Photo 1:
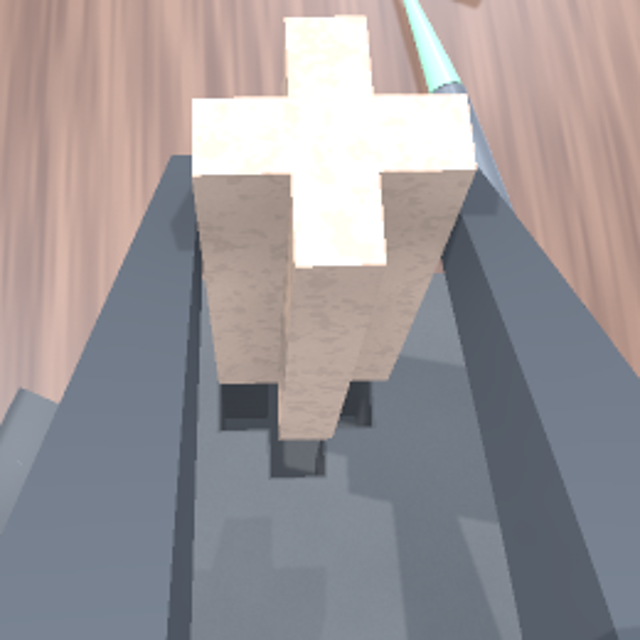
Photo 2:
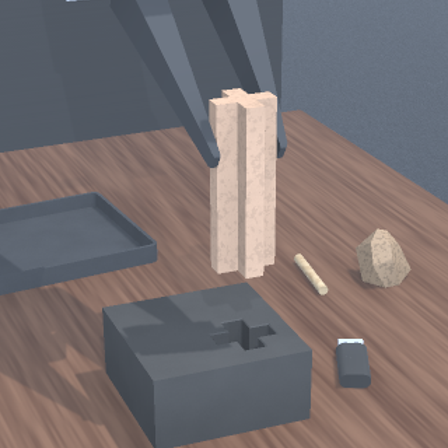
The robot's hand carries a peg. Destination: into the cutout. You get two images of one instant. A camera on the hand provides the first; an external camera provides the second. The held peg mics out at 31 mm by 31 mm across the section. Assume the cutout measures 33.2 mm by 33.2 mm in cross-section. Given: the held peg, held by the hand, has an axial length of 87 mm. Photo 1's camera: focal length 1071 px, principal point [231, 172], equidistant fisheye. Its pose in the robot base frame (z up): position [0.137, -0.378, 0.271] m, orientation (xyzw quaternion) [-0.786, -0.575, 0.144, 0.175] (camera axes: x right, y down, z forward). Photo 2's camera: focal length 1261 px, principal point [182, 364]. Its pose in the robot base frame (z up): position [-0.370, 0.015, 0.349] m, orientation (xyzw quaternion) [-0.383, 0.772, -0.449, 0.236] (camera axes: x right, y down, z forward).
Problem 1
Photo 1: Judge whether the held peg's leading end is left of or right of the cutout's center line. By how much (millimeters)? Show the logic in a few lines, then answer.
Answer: Bottom at [302, 357], cutout at [295, 402]
Gap along the axis ≈ 39.1 mm
Pushed straight in, it lands at [296, 407]
Its miss has a component of 0.4 px right
Scale that way ≈ 4.56 px/mm
Offset = 0.4 / 4.56 = 0.1 mm
Final answer: 0.1 mm right
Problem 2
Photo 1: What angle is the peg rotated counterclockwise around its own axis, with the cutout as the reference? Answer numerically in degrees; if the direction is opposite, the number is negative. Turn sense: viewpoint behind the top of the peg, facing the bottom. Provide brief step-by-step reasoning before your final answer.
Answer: Across its bottom, its midline runs from [218, 359] to [386, 354]
Matched to the cutout, that would run from [218, 359] to [386, 354]
So it's rolled about 0°
Final answer: 0
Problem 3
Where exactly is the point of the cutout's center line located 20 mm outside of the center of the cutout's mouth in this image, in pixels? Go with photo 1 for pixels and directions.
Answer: [298, 379]
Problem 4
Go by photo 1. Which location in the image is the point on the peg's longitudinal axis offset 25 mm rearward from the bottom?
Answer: [308, 314]
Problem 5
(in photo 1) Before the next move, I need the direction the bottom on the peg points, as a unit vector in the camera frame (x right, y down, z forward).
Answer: [0.02, 0.44, 0.90]
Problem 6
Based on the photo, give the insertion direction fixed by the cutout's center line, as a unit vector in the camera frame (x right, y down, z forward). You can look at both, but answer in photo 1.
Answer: [0.03, 0.44, 0.90]
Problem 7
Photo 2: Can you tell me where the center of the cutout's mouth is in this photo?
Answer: [243, 334]
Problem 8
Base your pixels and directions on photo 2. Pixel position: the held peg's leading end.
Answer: [242, 265]
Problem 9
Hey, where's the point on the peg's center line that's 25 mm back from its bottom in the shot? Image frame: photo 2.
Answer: [242, 219]
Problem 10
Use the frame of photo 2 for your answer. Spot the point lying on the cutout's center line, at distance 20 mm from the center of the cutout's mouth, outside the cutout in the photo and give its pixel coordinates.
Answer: [243, 299]
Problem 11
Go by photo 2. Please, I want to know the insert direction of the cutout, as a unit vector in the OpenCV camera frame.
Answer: [0.02, 0.87, 0.49]
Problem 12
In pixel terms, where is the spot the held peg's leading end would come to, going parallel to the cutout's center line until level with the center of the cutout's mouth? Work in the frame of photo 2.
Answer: [242, 333]
